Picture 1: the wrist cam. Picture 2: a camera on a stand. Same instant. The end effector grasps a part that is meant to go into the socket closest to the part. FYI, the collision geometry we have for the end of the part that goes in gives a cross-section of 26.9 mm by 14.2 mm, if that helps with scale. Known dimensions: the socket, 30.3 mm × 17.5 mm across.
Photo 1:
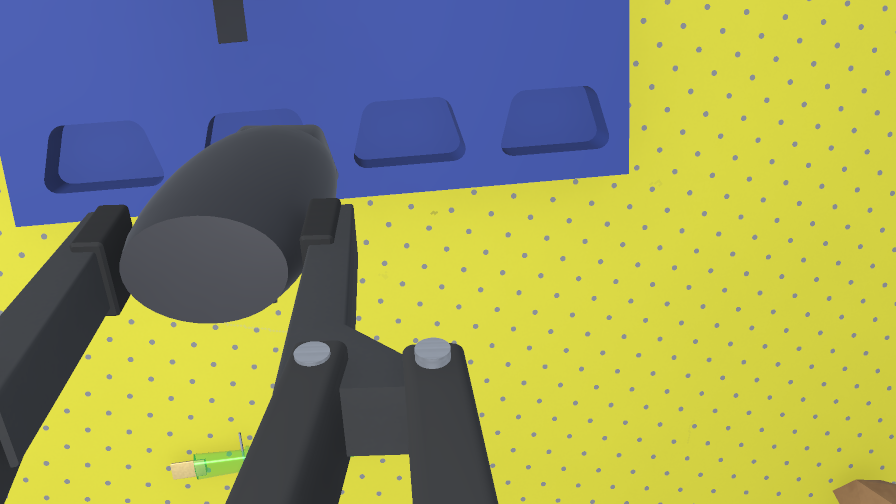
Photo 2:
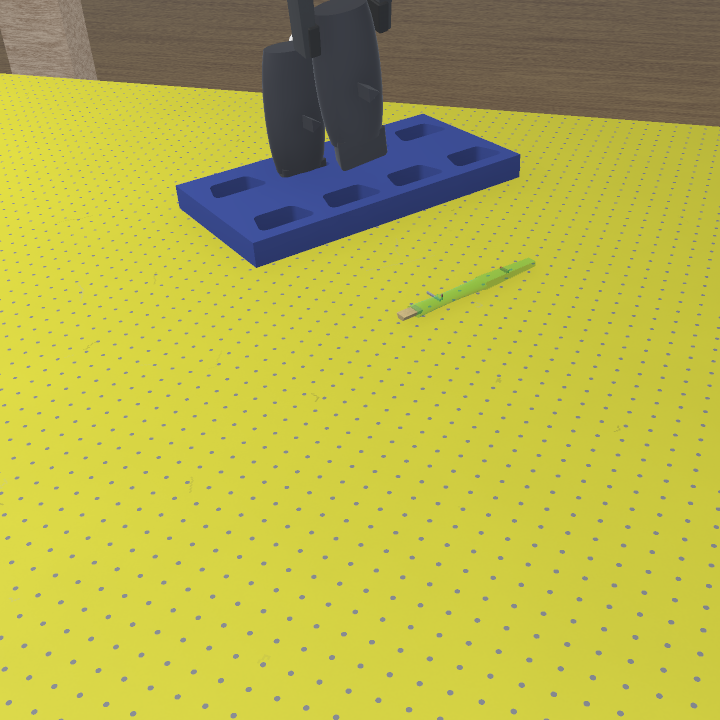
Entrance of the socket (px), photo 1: [257, 144]
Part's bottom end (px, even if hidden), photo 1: [282, 152]
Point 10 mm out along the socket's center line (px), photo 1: [253, 151]
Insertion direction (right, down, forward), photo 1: [-0.12, -0.29, 0.95]
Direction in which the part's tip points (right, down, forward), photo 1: [-0.01, -0.36, 0.93]
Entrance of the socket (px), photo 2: [348, 194]
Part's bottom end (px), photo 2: [359, 158]
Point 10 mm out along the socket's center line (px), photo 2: [347, 176]
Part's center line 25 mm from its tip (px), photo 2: [353, 112]
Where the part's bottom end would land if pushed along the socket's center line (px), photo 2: [361, 190]
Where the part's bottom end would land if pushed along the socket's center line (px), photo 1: [286, 140]
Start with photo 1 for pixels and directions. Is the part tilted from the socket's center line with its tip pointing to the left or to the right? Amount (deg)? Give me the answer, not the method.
6° right
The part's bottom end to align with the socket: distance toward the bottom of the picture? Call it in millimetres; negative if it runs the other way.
1
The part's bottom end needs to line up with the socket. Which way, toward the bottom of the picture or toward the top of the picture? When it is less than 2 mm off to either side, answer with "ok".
ok
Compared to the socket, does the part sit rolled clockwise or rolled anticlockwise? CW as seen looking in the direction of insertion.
Clockwise
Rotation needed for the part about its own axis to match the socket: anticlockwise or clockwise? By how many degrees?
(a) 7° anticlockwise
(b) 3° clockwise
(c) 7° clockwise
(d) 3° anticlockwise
d
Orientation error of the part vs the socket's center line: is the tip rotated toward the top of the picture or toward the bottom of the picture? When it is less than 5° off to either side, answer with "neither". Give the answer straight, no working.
neither
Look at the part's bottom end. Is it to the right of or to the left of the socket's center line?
Right
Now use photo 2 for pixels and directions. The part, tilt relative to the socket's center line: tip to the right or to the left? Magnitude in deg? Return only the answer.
4° right
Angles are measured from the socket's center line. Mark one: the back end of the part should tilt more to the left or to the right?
right
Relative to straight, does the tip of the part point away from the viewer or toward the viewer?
away
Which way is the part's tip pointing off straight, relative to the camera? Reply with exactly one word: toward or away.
away
